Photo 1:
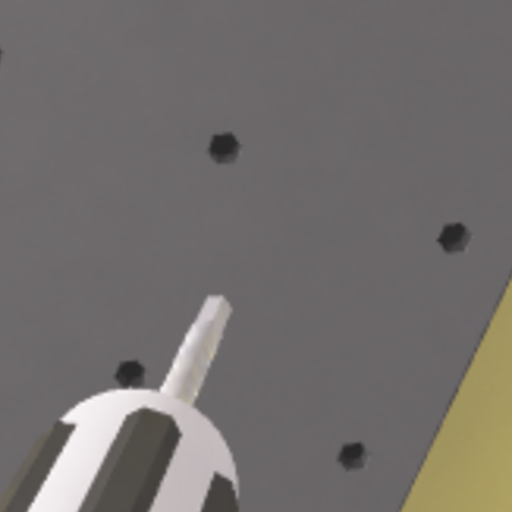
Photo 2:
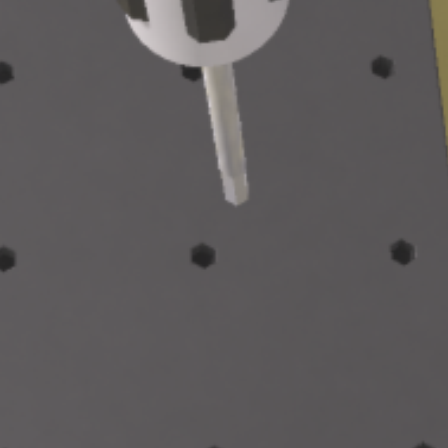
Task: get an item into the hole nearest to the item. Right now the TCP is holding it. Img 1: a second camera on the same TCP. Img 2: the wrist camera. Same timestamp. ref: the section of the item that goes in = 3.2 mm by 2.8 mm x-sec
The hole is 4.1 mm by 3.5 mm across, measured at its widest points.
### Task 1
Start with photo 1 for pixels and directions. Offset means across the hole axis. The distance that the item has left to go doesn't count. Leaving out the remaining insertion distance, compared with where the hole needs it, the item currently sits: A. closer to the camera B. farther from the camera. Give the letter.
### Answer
B
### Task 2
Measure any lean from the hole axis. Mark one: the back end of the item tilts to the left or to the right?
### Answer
left
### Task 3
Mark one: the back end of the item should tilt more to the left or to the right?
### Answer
right
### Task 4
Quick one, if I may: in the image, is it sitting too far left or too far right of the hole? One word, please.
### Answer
left
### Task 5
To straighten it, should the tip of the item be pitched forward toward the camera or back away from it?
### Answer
The tip should be pitched forward toward the camera.
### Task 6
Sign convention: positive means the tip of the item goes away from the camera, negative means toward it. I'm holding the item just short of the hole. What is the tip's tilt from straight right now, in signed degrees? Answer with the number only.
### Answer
4
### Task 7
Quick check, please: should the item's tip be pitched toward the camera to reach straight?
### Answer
Yes
